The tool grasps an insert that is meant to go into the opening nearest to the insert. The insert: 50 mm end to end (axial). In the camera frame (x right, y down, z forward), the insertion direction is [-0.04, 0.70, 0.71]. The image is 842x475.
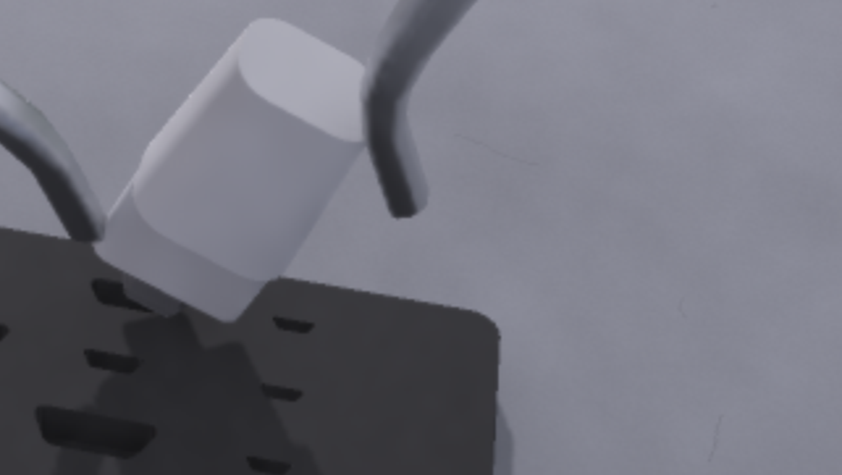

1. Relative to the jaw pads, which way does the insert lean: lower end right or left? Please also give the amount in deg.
left, 41.9°
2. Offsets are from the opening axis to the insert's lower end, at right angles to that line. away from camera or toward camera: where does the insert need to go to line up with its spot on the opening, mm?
away from camera, 2 mm
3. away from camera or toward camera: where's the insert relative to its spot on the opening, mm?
toward camera, 2 mm
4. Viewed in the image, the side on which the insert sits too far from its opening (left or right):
Right
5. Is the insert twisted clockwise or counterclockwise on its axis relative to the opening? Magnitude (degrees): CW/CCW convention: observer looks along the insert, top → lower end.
clockwise, 2.1°
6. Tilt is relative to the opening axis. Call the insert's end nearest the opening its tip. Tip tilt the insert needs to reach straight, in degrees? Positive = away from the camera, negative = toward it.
-4.5°
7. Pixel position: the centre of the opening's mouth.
(130, 296)
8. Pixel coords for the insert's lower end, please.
(149, 299)
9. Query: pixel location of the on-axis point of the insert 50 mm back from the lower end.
(309, 81)
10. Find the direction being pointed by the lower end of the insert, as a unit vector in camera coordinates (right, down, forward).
[-0.39, 0.56, 0.73]
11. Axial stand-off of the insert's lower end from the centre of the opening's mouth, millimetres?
2 mm
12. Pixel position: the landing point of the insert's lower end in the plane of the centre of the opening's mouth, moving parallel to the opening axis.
(148, 309)
